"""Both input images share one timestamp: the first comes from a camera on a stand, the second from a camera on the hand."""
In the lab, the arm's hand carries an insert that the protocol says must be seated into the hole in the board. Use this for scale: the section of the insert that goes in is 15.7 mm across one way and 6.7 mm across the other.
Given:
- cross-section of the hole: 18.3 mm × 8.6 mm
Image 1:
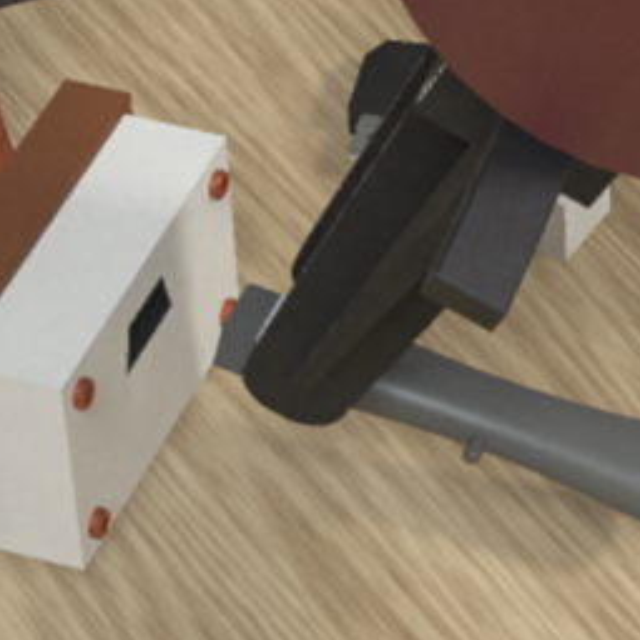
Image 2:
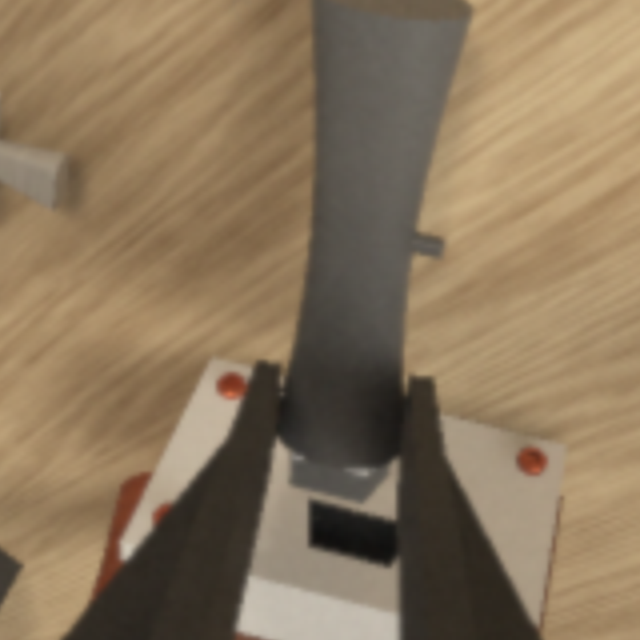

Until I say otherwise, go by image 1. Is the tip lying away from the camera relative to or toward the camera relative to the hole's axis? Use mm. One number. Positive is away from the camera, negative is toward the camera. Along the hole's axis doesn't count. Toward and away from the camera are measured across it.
3

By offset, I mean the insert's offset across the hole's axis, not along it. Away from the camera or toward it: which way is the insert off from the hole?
away

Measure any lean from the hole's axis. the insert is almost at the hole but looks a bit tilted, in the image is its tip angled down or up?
its tip is angled up.

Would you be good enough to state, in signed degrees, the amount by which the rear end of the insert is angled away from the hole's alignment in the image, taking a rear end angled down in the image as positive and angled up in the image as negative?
+6.9°

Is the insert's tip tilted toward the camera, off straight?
Yes.

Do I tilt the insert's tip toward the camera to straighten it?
No.

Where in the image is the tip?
(232, 319)

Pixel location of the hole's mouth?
(147, 320)

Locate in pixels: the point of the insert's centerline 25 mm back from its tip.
(380, 373)

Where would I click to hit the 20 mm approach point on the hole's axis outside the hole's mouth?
(265, 348)

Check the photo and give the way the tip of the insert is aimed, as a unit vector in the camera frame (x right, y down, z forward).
[-0.93, -0.35, 0.08]

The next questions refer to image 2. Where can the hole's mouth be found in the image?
(356, 534)

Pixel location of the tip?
(332, 480)

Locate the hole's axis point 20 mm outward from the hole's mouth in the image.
(366, 457)

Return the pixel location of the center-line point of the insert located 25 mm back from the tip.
(349, 346)

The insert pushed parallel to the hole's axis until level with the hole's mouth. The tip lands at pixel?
(327, 527)

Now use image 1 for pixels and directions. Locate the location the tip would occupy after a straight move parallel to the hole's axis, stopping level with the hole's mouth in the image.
(158, 301)
